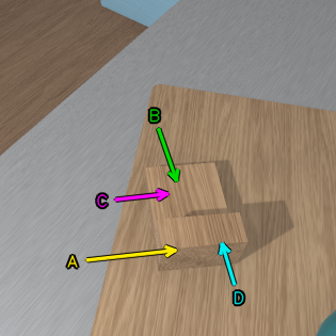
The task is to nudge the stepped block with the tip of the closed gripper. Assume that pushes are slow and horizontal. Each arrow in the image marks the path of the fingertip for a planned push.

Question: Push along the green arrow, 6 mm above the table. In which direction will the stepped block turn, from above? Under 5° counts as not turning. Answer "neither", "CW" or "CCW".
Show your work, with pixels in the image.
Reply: The push goes from [158, 129] to [176, 180].
In the image, it goes mostly down.
The center of mass is at [191, 221]. Projected to the push's height, it's at [190, 225].
The push's line passes through the center of mass.
Pushing down, through the center of mass, slides it with almost no turn.
Answer: neither
